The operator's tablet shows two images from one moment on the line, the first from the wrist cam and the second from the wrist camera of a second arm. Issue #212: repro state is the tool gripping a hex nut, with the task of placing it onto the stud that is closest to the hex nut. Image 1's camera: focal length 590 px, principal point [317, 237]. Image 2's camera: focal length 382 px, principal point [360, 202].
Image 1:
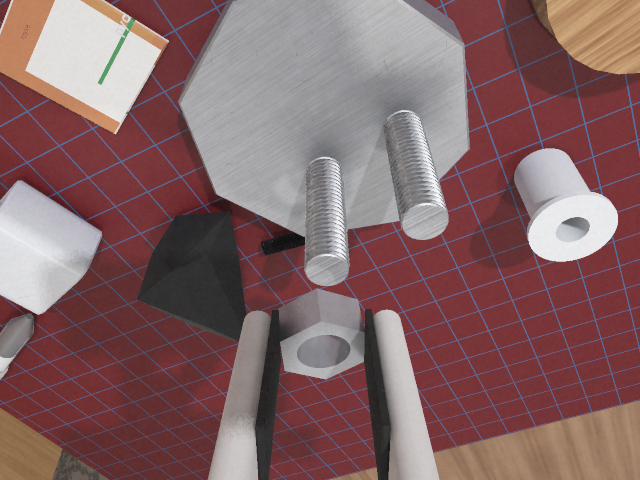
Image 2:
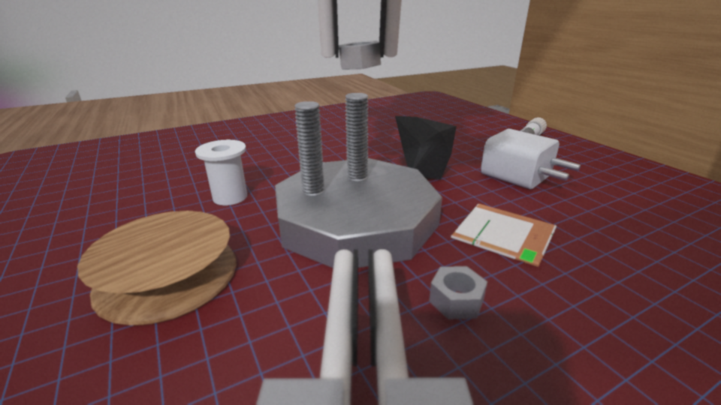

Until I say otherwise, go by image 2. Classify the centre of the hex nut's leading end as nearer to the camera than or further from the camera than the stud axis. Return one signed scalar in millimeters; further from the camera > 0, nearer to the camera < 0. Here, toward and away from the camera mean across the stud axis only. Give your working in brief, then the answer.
Image 2: leading end at [360, 65], stud at [356, 95]
Image 1: leading end at [319, 318], stud at [327, 271]
Let g be the gap along the axis, d the offset away from image 2's camera, and s the offset to the right in image 2
s ≈ 2.1 mm
In image 2 it looks 14.1 mm out along the axis: 0.97 g + 0.24 d = 14.1
In image 1 it looks 11.4 mm out along the axis: 0.69 g + 0.72 d - 0.03 s = 11.4
Solving: g = 13.9 mm, d = 2.6 mm
Answer: 2.6
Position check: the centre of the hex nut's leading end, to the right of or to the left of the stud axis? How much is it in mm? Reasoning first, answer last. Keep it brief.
Leading end at [360, 65], stud at [356, 95]
Gap along the axis ≈ 13.9 mm
Pushed straight on, it lands at [360, 94]
Its miss has a component of 4.2 px to the right
Scale that way ≈ 1.96 px/mm
Offset = 4.2 / 1.96 = 2.1 mm
Answer: Right, 2.1 mm
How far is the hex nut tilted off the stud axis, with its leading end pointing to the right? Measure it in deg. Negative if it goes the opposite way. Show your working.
Leading end at [360, 65]
10 mm back along its center line: [358, 44]
If it were straight, that would be at [360, 44]
The difference has a component of 2.0 px to the left
At about 2.07 px/mm, that's 2.0 / 2.07 = 1.0 mm
Its rear end leans asin(1.0 / 10) = 6° that way, so its leading end points to the right
Answer: 6
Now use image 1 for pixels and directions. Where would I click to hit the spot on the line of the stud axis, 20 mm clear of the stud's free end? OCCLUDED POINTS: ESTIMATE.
[328, 330]
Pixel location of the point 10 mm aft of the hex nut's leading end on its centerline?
[323, 351]
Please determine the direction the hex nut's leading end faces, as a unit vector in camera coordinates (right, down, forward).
[-0.10, -0.67, 0.74]
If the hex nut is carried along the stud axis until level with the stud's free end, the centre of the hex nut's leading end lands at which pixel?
[318, 278]
